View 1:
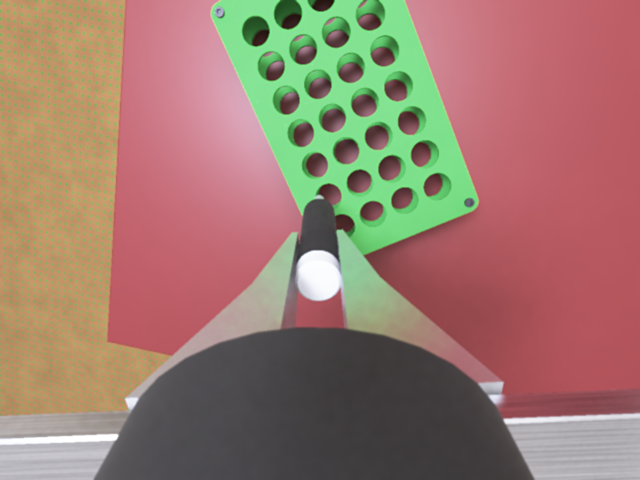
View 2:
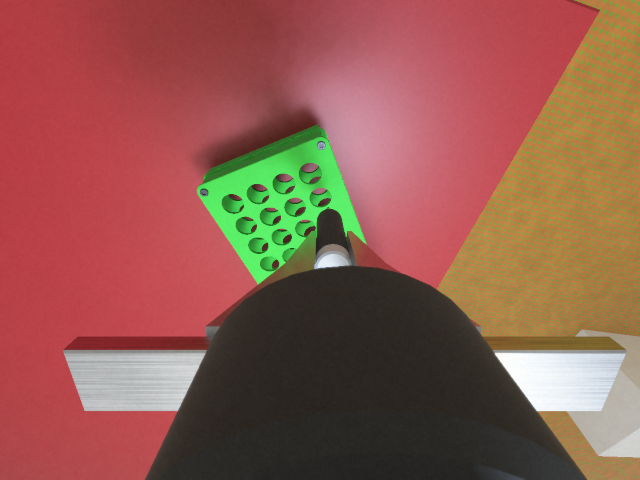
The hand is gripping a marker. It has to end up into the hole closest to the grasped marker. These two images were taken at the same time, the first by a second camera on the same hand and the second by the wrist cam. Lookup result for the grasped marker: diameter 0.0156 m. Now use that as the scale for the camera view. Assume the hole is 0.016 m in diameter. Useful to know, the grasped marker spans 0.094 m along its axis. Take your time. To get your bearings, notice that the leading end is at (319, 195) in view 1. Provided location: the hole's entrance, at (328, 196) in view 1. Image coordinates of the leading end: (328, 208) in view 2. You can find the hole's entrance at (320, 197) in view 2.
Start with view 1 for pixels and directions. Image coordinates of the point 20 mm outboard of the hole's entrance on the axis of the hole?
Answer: (326, 200)
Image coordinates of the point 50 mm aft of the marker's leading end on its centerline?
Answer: (318, 230)
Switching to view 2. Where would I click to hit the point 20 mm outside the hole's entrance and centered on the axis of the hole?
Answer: (322, 211)
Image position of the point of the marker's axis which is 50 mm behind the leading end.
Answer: (330, 232)
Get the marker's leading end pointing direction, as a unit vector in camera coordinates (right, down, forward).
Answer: [0.00, -0.36, 0.93]
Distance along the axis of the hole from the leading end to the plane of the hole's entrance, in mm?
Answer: 12 mm
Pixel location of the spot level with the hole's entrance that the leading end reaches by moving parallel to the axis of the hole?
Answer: (326, 200)
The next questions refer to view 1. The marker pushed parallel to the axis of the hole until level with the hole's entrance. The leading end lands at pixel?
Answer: (320, 193)
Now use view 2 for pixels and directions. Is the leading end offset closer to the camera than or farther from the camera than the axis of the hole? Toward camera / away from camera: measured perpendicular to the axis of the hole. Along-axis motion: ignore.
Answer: Farther
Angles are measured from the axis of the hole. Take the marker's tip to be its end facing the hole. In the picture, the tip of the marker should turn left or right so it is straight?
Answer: left
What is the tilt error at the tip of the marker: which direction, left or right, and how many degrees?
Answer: Right, 2°
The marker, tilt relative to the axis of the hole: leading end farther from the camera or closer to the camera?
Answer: Farther
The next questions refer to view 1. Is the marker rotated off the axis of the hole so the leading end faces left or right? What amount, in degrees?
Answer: Left, 5°
